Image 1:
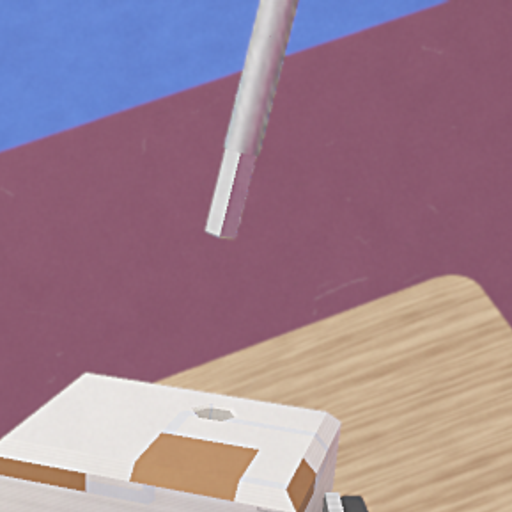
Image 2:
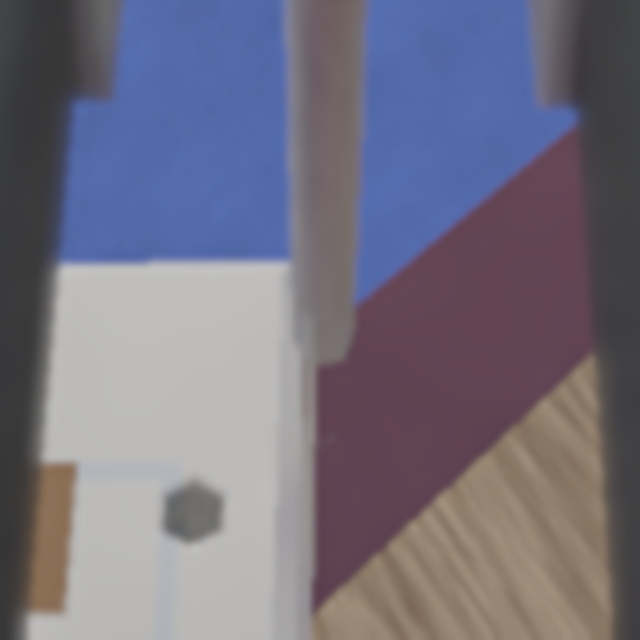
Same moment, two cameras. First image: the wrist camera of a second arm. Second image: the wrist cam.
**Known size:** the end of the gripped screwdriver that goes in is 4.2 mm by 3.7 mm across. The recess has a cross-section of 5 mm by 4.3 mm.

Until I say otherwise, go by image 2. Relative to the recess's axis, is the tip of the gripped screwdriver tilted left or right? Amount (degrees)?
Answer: 2 deg left
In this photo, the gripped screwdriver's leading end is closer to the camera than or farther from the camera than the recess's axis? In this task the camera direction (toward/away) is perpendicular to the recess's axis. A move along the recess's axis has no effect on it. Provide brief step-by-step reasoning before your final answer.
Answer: Image 2: tip at (323, 337), recess at (192, 511)
Image 1: tip at (220, 235), recess at (215, 412)
Let g be the gap along the axis, d the offset away from image 2's camera, and s the offset to the right in image 2
s ≈ 11.0 mm
In image 2 it looks 8.7 mm out along the axis: 0.42 g + 0.9 d - 0.06 s = 8.7
In image 1 it looks 21.3 mm out along the axis: 0.93 g + 0.02 d + 0.36 s = 21.3
Solving: g = 18.6 mm, d = 1.7 mm
Answer: farther
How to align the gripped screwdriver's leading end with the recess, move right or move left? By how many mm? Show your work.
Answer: Tip at (323, 337), recess at (192, 511)
Gap along the axis ≈ 18.6 mm
Pushed straight in, it lands at (338, 461)
Its miss has a component of 152.1 px right
Scale that way ≈ 13.83 px/mm
Offset = 152.1 / 13.83 = 11.0 mm
Answer: 11.0 mm left
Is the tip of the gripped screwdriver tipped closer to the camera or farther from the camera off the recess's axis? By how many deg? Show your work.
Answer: If it were straight, the gripped screwdriver would be seen about 28° from end-on
It's seen about 18° from end-on
Its tail end leans 28 - 18 = 10° closer to the camera, so its tip points farther from the camera
Answer: 10 deg farther
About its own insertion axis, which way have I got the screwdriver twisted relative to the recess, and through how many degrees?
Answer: Clockwise, through 19 degrees.
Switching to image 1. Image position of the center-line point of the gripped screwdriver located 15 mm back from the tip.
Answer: (252, 107)
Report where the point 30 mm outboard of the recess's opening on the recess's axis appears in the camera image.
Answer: (235, 149)
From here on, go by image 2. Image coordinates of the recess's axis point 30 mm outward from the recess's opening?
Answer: (149, 306)
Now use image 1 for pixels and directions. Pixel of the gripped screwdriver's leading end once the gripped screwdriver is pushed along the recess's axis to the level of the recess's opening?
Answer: (209, 380)
